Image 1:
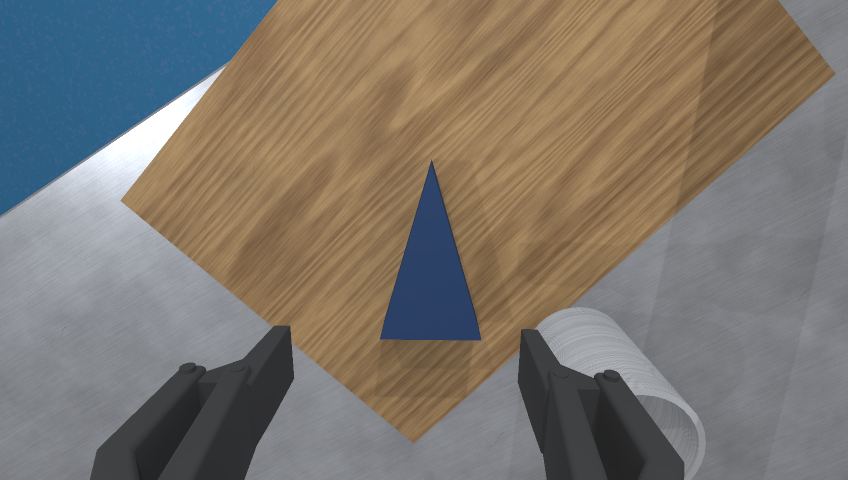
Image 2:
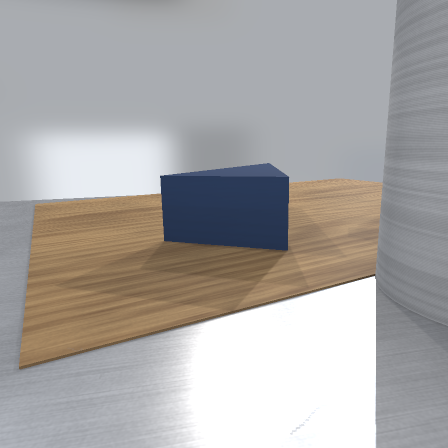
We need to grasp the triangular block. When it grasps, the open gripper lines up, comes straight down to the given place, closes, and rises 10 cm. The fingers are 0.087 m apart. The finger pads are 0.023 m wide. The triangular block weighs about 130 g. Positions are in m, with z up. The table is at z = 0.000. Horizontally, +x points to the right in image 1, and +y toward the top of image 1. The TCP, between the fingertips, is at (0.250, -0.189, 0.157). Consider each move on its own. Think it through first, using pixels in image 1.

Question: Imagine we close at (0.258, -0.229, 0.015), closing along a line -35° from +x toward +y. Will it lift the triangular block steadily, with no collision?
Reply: Open fingertips: (377, 270) and (478, 338)
Their height above the table: 0.015 m
Way in: clear.
The fingers overlap it by 0.021 m from their tips.
Width at the pads: 0.069 m
Once gripped, the pads press on it about 10° from head-on.
Weight: about 130 g
Center of mass: (430, 276), 0.024 m horizontally from the middle of where it's gripped
The pads can hold that.
Answer: Yes.

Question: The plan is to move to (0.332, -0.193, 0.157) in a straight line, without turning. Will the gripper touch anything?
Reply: Path of the gripper's tip: (405, 354) to (619, 366)
Height above the table: 0.157 m to 0.157 m
Nothing is in the way.
Answer: No.

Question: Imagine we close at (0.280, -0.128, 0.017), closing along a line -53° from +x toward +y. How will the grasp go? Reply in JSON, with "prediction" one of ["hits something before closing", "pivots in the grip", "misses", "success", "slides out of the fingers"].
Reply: Open fingertips: (423, 103) and (502, 214)
Their height above the table: 0.017 m
Way in: clear.
Between the pads: nothing. They close 0.006 m to the side of it.
Answer: {"prediction": "misses"}

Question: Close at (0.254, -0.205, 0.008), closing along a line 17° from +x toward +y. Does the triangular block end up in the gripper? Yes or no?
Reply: Open fingertips: (365, 284) and (483, 252)
Their height above the table: 0.008 m
Way in: clear.
The fingers overlap it by 0.028 m from their tips.
Width at the pads: 0.052 m
Once gripped, the pads press on it about 15° from head-on.
Weight: about 130 g
Center of mass: (430, 276), 0.004 m horizontally from the middle of where it's gripped
The pads can hold that.
Answer: Yes

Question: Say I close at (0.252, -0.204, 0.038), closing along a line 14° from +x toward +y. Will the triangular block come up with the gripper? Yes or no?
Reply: Open fingertips: (354, 297) and (485, 268)
Their height above the table: 0.038 m
Way in: clear.
Between the pads: nothing. They close 0.002 m short of it.
Answer: No
